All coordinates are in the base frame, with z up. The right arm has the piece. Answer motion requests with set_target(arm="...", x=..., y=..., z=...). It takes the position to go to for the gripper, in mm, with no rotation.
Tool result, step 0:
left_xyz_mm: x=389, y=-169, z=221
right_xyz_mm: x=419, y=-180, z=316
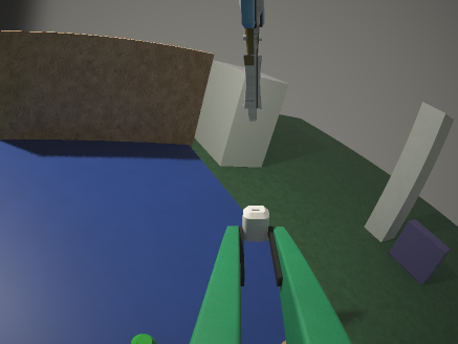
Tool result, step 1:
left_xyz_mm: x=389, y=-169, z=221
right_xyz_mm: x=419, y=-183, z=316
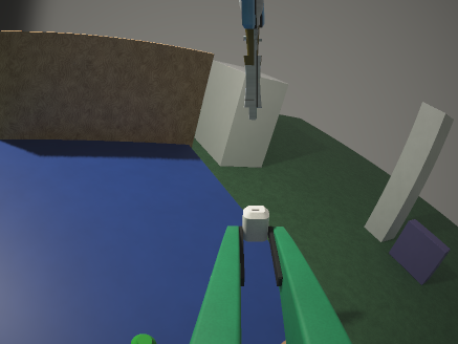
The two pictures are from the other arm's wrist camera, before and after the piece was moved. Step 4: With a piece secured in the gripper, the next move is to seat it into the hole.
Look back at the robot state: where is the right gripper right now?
x=419, y=-183, z=316
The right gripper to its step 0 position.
set_target(arm="right", x=419, y=-180, z=316)
